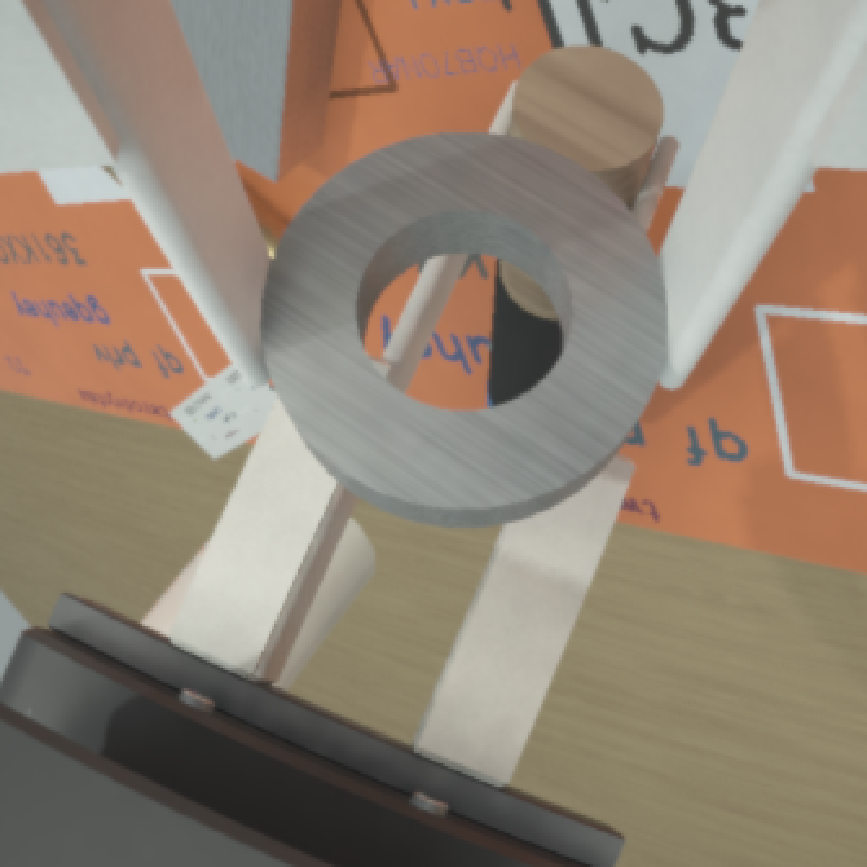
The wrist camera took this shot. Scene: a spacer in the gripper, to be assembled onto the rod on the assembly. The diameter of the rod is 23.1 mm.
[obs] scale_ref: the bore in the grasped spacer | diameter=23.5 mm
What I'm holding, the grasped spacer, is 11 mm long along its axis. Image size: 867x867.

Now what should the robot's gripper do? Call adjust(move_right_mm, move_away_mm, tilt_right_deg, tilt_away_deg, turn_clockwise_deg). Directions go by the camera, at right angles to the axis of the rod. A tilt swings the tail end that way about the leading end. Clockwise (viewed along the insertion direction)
adjust(12.1, 47.5, 0, 0, 0)
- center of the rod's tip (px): (588, 105)
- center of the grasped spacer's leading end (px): (464, 342)
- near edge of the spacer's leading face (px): (436, 526)
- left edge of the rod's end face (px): (513, 94)
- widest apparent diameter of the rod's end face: 152 px
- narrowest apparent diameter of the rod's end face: 123 px
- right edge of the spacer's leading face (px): (649, 369)
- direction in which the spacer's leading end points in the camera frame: [0.01, 0.24, 0.97]
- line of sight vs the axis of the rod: 34°
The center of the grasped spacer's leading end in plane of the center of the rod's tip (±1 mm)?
no
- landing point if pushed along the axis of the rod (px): (464, 388)
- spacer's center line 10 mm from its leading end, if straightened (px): (464, 311)
